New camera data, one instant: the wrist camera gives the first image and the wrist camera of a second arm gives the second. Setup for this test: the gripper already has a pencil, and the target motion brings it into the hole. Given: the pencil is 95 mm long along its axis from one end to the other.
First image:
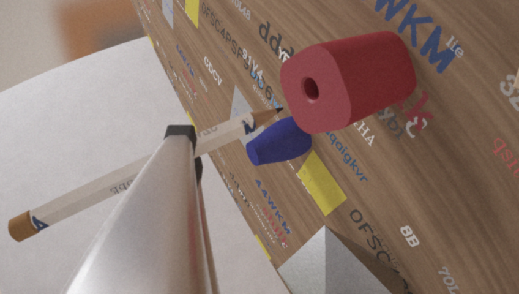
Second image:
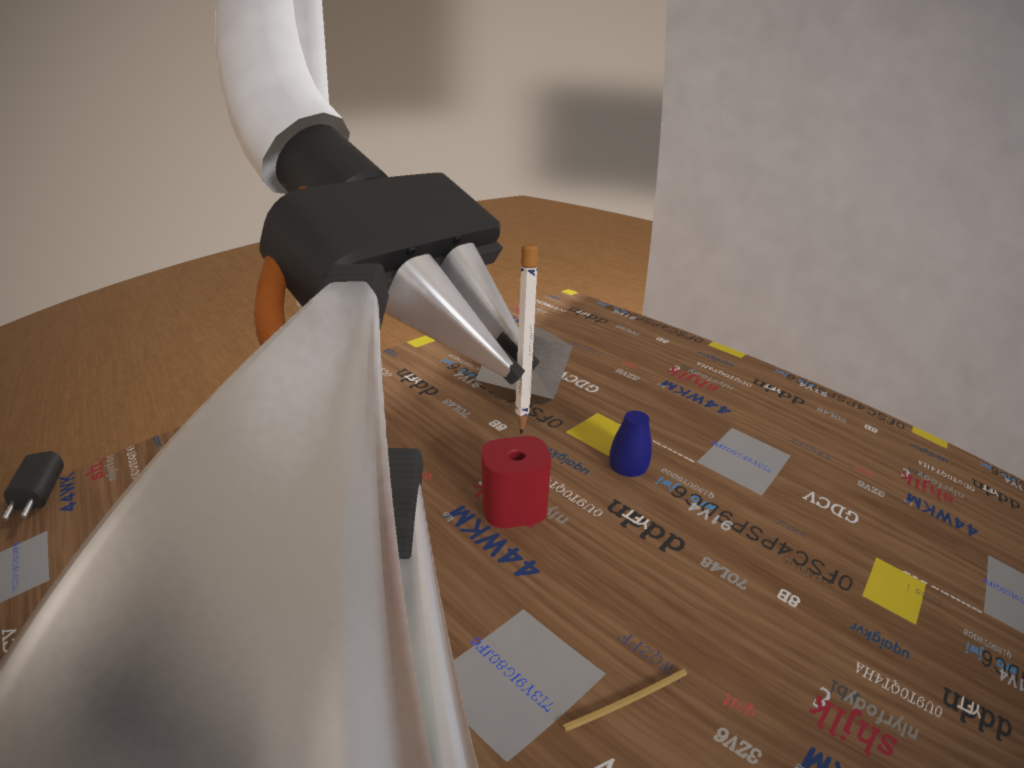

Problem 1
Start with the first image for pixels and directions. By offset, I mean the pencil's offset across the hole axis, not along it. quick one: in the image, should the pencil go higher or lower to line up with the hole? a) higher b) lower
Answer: a
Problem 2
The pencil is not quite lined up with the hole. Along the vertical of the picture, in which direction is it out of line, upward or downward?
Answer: Downward
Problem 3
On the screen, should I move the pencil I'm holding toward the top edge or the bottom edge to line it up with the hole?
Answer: top
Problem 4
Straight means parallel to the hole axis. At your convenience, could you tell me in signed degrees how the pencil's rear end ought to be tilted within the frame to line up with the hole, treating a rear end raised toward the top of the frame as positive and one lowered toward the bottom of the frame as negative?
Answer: +2°
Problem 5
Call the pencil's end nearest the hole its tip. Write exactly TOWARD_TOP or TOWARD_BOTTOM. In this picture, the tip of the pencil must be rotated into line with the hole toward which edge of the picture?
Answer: TOWARD_BOTTOM
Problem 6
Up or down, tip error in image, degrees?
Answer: Up 2°
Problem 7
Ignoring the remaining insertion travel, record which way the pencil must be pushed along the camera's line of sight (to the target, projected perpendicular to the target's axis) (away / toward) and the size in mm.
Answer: Toward, 2.6 mm
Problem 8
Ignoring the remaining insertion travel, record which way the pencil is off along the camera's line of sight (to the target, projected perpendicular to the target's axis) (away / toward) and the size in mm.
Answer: Away, 2.6 mm
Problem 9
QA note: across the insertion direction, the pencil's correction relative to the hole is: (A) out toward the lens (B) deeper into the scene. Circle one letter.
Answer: A
